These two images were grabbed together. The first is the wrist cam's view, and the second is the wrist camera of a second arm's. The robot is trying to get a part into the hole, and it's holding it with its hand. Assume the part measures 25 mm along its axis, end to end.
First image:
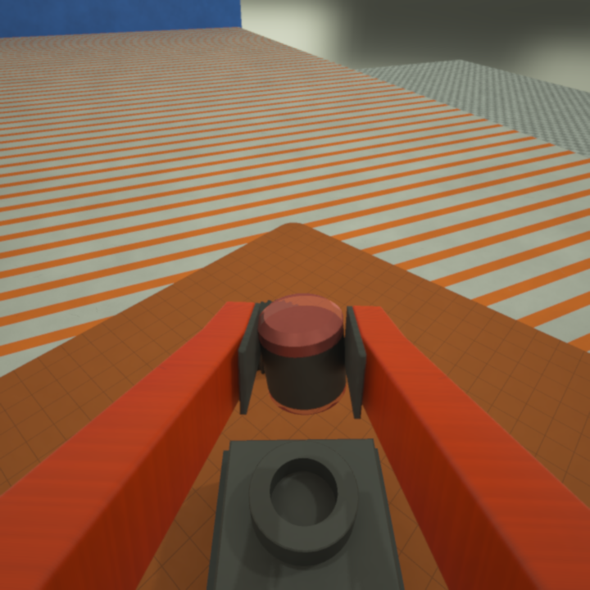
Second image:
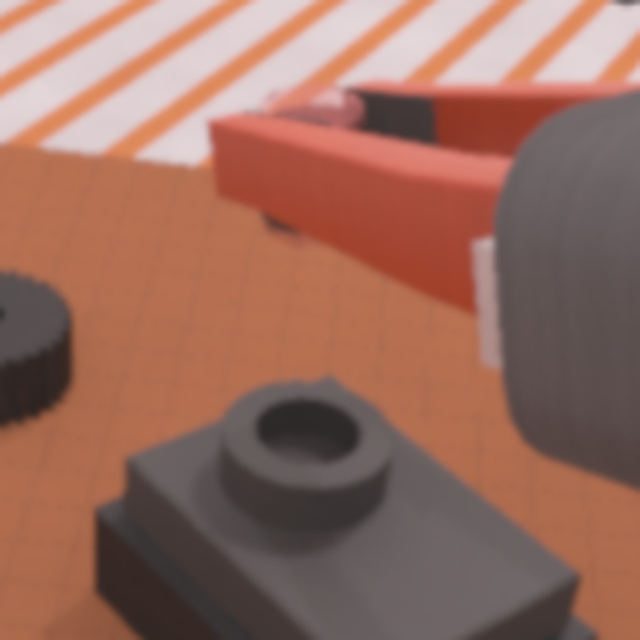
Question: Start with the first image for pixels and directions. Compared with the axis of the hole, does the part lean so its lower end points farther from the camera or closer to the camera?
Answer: Closer
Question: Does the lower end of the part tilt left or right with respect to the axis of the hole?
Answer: Right
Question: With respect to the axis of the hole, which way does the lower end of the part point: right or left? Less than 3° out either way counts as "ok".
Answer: Right
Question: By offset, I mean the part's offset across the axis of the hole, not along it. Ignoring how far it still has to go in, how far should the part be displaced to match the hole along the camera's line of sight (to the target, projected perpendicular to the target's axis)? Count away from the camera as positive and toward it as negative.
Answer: -4.5 mm
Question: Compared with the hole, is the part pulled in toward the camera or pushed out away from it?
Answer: Pushed out
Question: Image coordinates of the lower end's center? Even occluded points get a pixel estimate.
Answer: x=307, y=390
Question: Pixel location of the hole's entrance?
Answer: x=303, y=489
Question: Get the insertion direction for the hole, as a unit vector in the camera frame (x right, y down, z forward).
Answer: [-0.01, 0.77, 0.64]
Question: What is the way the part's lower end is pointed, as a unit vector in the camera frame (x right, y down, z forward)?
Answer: [0.10, 0.85, 0.52]
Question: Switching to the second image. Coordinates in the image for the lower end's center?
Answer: x=316, y=225
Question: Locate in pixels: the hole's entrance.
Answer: x=308, y=430
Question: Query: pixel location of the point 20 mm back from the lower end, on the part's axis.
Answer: x=308, y=127
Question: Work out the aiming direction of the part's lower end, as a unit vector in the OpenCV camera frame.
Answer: [0.09, 0.79, 0.61]
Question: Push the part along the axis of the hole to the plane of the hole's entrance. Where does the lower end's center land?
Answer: x=295, y=419
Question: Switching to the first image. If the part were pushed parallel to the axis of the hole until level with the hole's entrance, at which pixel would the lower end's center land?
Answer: x=303, y=476
